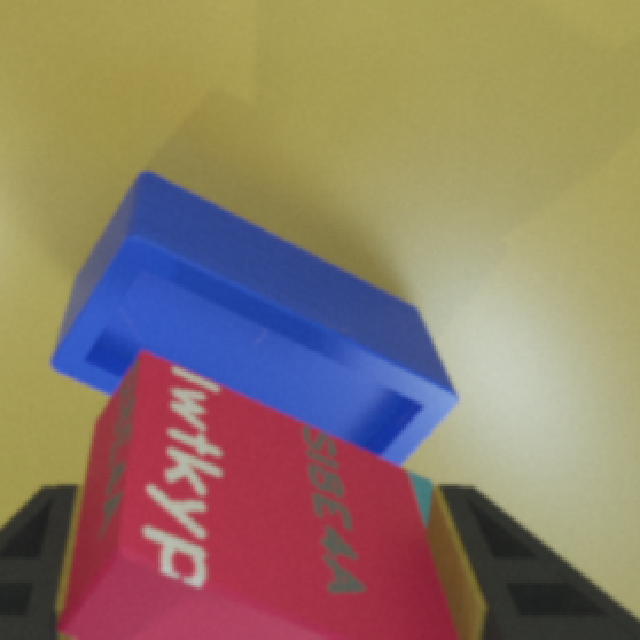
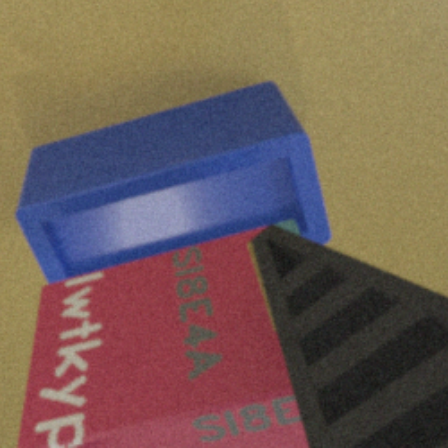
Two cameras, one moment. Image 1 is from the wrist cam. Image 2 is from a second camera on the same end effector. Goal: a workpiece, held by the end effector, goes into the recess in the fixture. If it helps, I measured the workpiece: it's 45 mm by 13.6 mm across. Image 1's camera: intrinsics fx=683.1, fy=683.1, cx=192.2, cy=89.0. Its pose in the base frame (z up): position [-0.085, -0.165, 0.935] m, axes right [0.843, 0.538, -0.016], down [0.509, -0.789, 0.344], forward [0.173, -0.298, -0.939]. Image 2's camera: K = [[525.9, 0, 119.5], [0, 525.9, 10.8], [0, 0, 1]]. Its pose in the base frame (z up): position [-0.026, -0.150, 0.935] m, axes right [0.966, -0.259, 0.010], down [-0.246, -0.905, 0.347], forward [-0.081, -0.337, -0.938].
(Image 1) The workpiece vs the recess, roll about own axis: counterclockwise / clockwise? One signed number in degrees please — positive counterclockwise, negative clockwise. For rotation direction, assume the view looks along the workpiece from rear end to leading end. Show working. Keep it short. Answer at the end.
Across its leading end, its midline runs from [121, 384] to [399, 506]
Matched to the recess, that would run from [122, 383] to [398, 507]
So it's rolled about 1° counterclockwise
Answer: +1
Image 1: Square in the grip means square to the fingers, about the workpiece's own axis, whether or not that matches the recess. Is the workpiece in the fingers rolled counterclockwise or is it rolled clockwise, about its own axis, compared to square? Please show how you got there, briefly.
Across its leading end, its midline runs from [121, 384] to [399, 506]
Square in the fingers, that would run from [104, 445] to [427, 450]
So it's rolled about 29° clockwise
Answer: clockwise
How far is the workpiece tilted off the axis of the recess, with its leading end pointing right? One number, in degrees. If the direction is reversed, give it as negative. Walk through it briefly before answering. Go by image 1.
Leading end at [265, 448]
20 mm back along its center line: [281, 601]
If it were straight, that would be at [281, 601]
The difference has a component of 0.0 px left
At about 9.21 px/mm, that's 0.0 / 9.21 = 0.0 mm
Its rear end leans asin(0.0 / 20) = 0° that way
Answer: 0
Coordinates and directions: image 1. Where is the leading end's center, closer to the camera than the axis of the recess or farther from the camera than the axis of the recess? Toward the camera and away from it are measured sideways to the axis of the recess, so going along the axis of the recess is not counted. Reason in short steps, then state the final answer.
Image 1: leading end at [265, 448], recess at [255, 383]
Image 2: leading end at [175, 279], recess at [175, 227]
Let g be the gap along the axis, d the offset away from image 1's camera, and s the offset to the right in image 1
s ≈ 0.5 mm
In image 1 it looks 8.1 mm out along the axis: 0.69 g + 0.72 d = 8.1
In image 2 it looks -1.3 mm across the axis (right is positive): 0.71 d + 0.71 s = -1.3
Solving: g = 14.2 mm, d = -2.3 mm
Answer: closer
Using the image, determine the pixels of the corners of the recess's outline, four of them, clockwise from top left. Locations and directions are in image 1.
[142, 268], [425, 405], [355, 484], [83, 360]
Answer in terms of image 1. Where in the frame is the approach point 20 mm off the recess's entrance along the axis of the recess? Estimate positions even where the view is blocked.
[266, 498]
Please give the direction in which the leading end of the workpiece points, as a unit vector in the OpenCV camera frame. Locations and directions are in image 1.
[0.02, -0.34, 0.94]
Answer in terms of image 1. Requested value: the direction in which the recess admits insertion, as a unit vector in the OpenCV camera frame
[0.02, -0.34, 0.94]
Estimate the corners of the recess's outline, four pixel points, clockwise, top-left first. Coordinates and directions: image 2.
[40, 223], [289, 155], [308, 232], [73, 292]
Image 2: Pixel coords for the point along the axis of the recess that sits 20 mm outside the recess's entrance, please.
[188, 315]
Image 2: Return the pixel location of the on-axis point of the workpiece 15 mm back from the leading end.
[186, 362]
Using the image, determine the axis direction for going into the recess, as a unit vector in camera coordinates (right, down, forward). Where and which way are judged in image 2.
[-0.01, -0.35, 0.94]
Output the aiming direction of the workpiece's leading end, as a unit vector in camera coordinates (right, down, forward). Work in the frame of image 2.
[-0.01, -0.35, 0.94]
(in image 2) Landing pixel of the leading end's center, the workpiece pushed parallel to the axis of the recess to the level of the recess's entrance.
[167, 220]
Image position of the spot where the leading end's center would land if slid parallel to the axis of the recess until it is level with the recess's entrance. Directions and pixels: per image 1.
[257, 371]
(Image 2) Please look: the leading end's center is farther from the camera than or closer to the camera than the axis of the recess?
closer
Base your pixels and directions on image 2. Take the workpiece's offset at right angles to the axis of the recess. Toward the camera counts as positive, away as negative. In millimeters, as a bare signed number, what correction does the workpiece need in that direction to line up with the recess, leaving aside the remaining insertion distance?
-2.0
